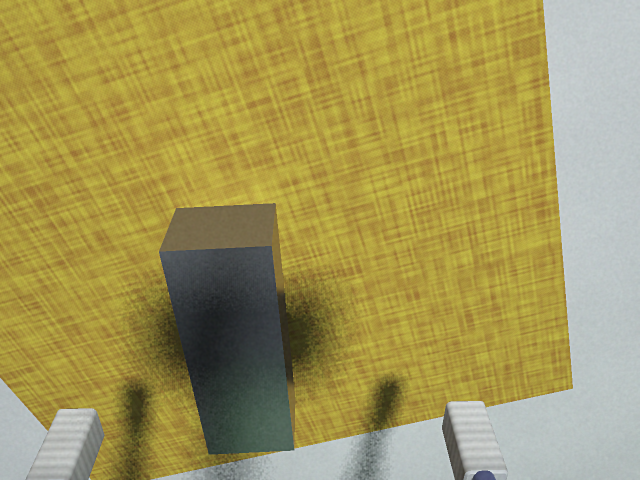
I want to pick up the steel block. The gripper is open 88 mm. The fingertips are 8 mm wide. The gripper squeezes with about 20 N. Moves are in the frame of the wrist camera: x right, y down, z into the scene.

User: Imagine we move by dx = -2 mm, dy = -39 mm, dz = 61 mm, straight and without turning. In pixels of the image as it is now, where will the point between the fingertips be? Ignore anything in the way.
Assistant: [282, 258]

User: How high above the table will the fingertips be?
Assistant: -14 mm

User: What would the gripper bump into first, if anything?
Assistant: The table

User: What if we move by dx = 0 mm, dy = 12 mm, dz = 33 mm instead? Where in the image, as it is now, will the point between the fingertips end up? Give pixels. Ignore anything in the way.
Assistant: [282, 423]
